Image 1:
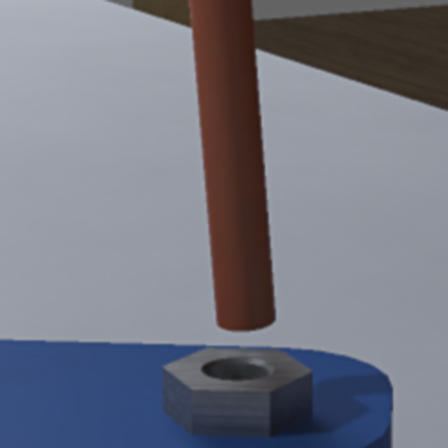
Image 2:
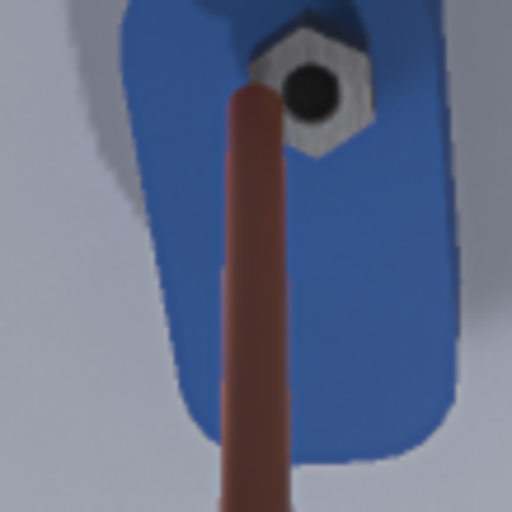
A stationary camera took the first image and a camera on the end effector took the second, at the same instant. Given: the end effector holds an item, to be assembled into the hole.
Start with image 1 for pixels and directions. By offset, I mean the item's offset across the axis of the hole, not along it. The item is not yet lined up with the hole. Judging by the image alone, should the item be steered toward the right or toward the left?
Toward the left
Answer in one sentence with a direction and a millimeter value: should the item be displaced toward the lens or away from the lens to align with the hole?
It should be displaced 5.5 mm toward the lens.
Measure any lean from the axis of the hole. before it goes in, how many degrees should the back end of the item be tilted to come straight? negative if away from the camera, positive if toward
-5°
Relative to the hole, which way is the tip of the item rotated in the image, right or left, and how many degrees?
Right, 4 degrees
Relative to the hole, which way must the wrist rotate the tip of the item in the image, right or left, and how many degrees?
Left, 4 degrees
